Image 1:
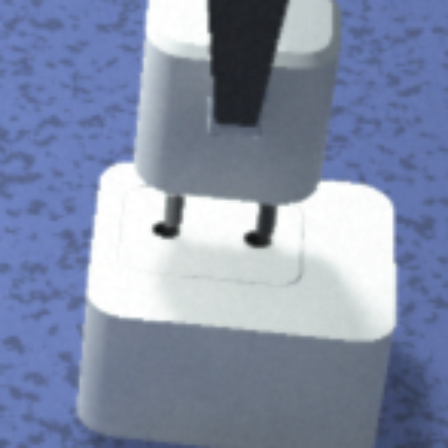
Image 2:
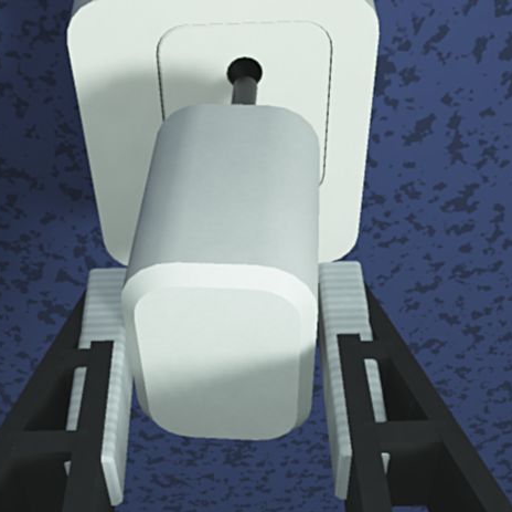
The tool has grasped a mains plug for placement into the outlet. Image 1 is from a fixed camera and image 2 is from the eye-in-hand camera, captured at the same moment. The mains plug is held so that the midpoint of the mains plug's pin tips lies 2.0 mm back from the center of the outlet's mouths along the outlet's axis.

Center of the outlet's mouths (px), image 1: (211, 234)
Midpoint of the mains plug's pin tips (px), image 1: (218, 227)
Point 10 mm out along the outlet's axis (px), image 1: (216, 196)
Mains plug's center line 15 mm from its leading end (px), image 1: (225, 173)
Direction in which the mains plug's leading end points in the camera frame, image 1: [0.00, 0.77, 0.64]
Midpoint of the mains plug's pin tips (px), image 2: (246, 131)
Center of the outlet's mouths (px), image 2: (245, 118)
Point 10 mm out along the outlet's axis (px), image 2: (246, 152)
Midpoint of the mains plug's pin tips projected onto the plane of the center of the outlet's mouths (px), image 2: (246, 124)
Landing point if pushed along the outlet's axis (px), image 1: (217, 234)
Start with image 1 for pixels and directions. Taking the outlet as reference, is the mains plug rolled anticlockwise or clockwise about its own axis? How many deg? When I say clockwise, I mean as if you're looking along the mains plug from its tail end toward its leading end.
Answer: 0°
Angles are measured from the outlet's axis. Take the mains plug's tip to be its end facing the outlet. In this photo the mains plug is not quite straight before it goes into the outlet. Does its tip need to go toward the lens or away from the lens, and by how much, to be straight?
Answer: Toward the lens, 5°
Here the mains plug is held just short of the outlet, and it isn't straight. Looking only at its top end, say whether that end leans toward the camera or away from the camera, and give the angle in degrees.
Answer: Toward the camera, 5°
